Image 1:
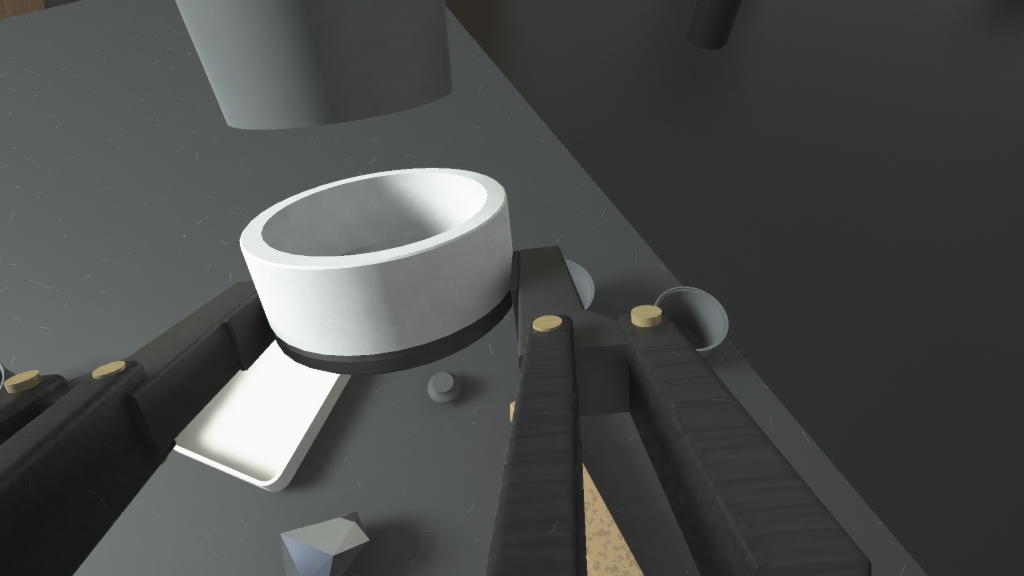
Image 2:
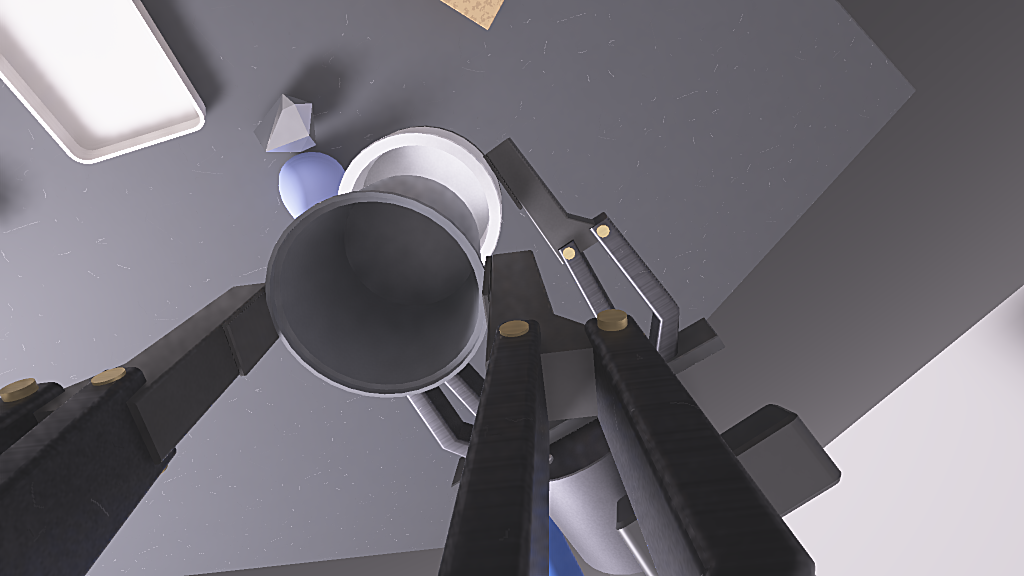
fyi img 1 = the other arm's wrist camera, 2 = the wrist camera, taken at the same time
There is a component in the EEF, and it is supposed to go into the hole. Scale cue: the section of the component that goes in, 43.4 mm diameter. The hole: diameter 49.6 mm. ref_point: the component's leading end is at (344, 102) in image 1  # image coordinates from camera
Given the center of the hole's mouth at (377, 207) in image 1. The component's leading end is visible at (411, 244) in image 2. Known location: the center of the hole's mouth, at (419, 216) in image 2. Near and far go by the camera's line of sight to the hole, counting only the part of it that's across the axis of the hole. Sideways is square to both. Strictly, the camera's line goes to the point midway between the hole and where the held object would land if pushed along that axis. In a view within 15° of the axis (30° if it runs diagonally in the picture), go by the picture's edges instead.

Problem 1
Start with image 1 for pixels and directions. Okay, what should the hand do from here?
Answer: Move the component 2.3 mm away from the camera. Then slide it straight in.
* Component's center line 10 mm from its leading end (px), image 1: (331, 48)
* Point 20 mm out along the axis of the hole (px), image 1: (356, 116)
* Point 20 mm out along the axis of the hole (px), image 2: (409, 232)
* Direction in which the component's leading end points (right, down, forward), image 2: [-0.01, -0.36, 0.93]
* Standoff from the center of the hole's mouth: 23.3 mm
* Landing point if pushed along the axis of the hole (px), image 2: (422, 224)
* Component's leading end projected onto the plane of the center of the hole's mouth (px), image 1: (370, 212)
